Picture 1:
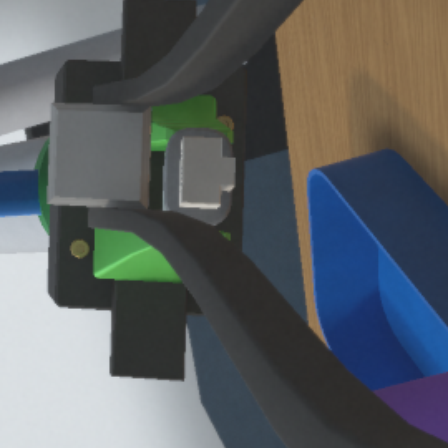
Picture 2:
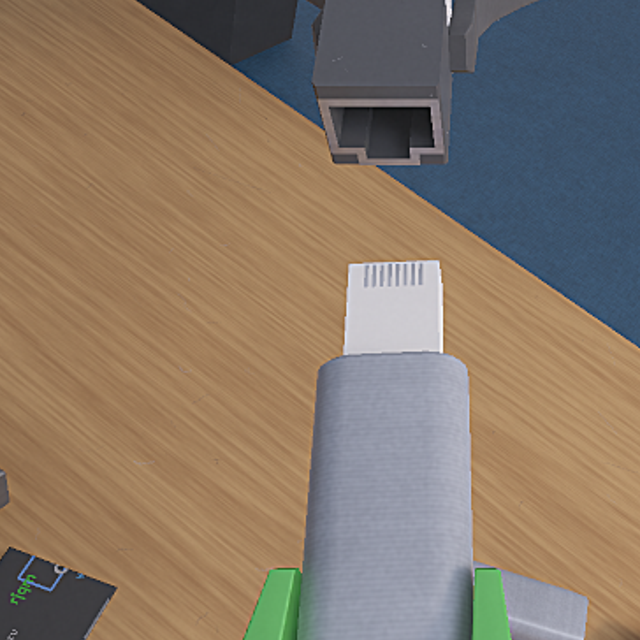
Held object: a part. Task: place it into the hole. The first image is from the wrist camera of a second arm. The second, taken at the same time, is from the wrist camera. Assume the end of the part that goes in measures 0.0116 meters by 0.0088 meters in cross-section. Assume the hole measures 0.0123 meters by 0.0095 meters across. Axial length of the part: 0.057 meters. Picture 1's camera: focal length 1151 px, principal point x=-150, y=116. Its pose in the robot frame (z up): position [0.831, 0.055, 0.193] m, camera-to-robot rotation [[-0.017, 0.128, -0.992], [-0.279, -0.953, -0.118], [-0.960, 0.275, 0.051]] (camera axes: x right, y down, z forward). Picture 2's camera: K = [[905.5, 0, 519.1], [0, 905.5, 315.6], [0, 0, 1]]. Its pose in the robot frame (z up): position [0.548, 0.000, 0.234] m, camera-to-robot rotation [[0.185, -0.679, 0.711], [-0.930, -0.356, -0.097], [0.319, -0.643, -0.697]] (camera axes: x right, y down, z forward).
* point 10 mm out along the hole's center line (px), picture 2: x=376, y=189
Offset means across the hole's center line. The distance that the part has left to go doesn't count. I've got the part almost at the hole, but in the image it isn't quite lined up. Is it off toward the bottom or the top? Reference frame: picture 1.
bottom
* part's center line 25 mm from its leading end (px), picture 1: x=196, y=179
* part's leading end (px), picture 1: x=201, y=170
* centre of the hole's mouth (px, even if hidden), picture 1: x=105, y=160
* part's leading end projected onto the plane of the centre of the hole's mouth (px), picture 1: x=204, y=168
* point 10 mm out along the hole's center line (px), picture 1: x=107, y=162
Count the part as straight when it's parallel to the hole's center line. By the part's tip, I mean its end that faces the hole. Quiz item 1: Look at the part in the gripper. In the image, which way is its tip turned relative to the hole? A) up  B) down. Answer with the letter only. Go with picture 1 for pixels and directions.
A
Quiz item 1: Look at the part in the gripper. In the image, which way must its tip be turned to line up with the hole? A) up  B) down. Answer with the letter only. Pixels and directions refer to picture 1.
B
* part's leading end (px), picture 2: x=397, y=275
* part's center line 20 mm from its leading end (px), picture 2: x=393, y=411
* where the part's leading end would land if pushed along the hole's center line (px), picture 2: x=402, y=207
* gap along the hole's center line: 1.15 cm
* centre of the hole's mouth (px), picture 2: x=383, y=127
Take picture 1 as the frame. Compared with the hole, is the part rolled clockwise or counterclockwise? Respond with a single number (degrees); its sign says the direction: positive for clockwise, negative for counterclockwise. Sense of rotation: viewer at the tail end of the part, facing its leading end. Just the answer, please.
0
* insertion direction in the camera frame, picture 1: [-0.26, -0.07, -0.96]
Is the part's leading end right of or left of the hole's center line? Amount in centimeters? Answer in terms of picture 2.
0.35 cm right
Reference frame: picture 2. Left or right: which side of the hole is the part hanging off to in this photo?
right
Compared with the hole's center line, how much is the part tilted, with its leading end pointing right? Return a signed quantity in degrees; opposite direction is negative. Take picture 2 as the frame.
-3
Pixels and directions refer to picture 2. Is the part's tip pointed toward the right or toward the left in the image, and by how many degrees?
Toward the left, 3°
